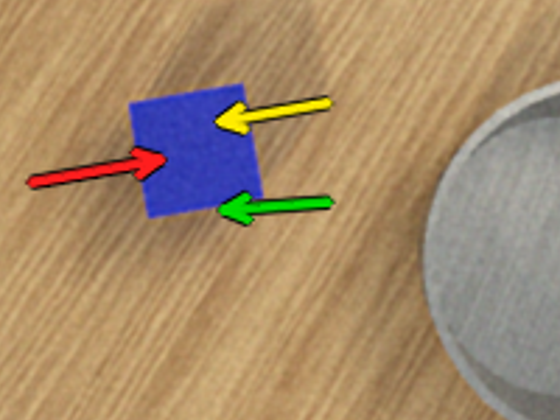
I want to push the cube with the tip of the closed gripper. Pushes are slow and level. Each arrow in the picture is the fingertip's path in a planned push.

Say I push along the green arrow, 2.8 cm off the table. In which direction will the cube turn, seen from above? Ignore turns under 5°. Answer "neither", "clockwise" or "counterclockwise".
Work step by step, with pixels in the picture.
The push goes from (328, 202) to (224, 210).
In the picture, it goes mostly left.
The center of mass is at (194, 152).
The push's line passes below the center of mass.
Pushing left, below the center of mass, turns it clockwise.
Answer: clockwise
